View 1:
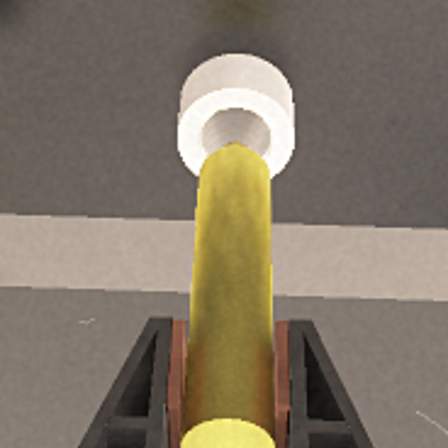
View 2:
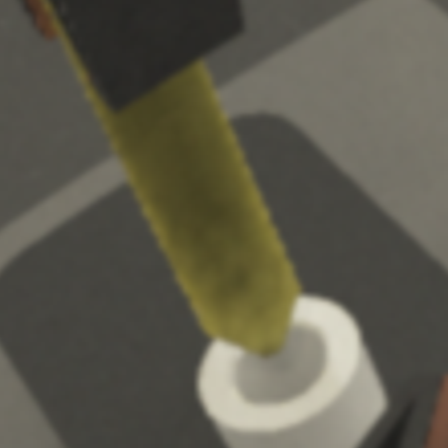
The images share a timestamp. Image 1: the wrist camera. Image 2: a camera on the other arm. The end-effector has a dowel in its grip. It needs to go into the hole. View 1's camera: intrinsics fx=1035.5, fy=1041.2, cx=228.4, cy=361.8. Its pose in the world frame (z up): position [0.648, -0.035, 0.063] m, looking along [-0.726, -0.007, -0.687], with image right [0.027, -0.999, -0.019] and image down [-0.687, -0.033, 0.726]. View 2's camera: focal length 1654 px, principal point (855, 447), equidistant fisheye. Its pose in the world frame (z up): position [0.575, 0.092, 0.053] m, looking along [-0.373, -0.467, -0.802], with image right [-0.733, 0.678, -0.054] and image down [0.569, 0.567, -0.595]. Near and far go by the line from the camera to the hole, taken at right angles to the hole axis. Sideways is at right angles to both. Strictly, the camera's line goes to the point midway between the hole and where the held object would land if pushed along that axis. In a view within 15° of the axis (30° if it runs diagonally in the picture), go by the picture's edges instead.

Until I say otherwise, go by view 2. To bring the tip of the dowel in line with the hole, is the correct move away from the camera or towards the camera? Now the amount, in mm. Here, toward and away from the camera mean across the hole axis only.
0.0 mm

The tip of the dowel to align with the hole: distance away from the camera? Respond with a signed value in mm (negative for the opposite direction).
0.0
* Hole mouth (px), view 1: (235, 139)
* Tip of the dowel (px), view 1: (235, 151)
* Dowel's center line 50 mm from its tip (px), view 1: (229, 387)
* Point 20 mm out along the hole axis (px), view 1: (233, 219)
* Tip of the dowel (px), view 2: (269, 343)
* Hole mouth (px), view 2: (278, 362)
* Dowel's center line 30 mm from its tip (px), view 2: (174, 142)
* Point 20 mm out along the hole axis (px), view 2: (218, 236)
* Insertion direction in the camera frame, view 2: [0.05, 0.60, 0.80]
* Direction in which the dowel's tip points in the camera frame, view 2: [0.05, 0.60, 0.80]
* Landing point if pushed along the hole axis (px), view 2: (278, 362)
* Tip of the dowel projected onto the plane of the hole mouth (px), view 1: (235, 139)
